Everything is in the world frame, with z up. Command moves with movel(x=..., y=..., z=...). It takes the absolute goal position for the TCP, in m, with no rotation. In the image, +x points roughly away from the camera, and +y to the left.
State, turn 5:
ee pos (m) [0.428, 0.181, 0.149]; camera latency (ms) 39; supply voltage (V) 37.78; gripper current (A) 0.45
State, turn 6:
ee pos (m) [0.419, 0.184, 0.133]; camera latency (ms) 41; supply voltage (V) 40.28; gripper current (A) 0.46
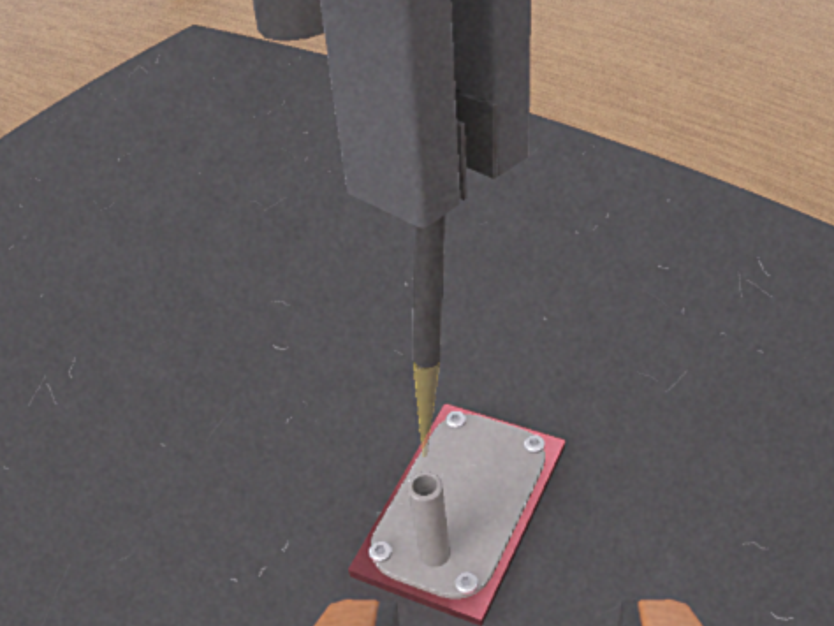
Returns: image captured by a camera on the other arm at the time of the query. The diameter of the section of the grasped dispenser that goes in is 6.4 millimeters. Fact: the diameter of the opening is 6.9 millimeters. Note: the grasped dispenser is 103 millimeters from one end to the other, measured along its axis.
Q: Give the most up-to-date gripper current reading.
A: 0.46 A

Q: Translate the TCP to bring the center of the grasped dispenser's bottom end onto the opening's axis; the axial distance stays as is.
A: movel(x=0.416, y=0.185, z=0.133)

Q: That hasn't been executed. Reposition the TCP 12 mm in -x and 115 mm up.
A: movel(x=0.407, y=0.184, z=0.248)
